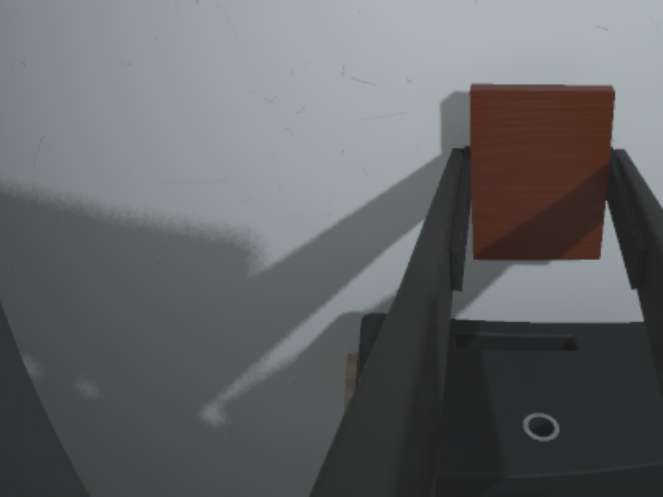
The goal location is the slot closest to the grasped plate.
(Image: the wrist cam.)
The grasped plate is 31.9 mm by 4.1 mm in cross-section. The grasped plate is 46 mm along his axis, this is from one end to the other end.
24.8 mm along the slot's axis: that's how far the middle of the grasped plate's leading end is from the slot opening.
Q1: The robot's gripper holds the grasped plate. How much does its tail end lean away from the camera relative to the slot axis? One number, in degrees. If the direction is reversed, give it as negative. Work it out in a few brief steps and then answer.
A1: If it were straight, the grasped plate would be seen about 56° from end-on
It's seen about 53° from end-on
Its tail end leans 56 - 53 = 3° nearer to the camera, so its leading end points further from the camera
Answer: -3

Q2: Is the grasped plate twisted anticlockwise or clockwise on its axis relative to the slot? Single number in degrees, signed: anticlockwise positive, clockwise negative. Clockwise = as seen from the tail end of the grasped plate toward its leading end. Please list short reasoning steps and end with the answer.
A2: Across its leading end, its midline runs from [473, 255] to [598, 255]
Matched to the slot, that would run from [474, 262] to [596, 248]
So it's rolled about 10° clockwise
Answer: -10

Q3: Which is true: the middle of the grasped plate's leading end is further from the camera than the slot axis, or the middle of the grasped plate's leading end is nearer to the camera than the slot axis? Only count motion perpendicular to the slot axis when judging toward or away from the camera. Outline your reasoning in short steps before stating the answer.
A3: Leading end at [536, 256], slot at [517, 341]
Gap along the axis ≈ 24.8 mm
Pushed straight in, it lands at [515, 325]
Its miss has a component of 14.8 px further from the camera
Scale that way ≈ 2.39 px/mm
Offset = 14.8 / 2.39 = 6.2 mm
Answer: further

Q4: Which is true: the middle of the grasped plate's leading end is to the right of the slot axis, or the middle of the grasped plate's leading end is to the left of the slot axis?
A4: left

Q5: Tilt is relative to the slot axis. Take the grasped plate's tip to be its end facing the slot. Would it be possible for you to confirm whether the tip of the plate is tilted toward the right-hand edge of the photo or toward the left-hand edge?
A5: It is tilted toward the right-hand edge.

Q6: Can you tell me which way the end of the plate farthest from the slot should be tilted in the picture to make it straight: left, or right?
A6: Right

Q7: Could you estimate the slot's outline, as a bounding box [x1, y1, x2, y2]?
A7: [454, 332, 577, 348]

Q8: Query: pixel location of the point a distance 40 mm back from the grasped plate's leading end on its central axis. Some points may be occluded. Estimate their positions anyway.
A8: [541, 112]

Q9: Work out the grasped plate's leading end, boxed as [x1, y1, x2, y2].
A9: [473, 250, 600, 260]

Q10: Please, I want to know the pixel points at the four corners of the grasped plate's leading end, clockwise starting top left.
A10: [473, 250], [597, 250], [600, 260], [473, 260]

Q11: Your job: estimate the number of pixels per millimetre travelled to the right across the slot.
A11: 3.8

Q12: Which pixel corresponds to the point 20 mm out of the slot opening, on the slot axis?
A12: [534, 286]
